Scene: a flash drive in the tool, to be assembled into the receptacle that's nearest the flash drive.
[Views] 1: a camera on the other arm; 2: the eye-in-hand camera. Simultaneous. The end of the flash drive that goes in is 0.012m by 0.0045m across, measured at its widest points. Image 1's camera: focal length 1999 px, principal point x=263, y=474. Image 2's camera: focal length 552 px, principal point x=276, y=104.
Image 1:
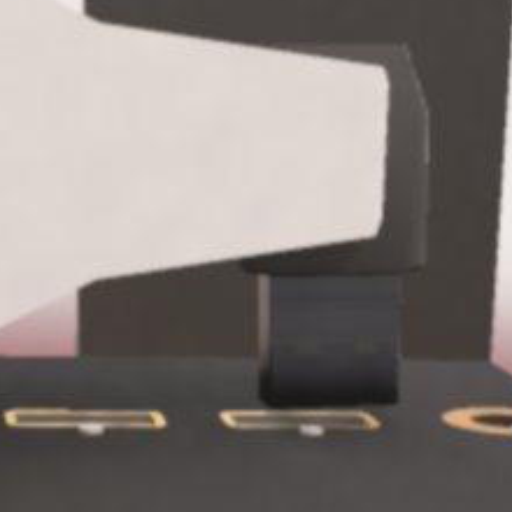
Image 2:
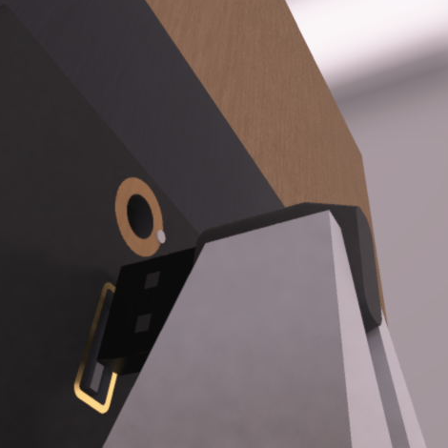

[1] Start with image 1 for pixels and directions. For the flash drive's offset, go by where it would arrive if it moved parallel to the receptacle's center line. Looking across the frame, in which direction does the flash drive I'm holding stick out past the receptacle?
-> To the right.
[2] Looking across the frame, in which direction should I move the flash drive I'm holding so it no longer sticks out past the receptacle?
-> To the left.
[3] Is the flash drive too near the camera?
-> No
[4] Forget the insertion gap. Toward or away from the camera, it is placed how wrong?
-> Too far away from the camera
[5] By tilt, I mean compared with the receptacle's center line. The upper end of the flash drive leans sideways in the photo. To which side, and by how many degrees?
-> Left, 2°
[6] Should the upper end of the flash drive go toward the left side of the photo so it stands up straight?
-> No
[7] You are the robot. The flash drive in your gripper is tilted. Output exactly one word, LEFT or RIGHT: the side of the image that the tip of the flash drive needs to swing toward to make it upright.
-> LEFT
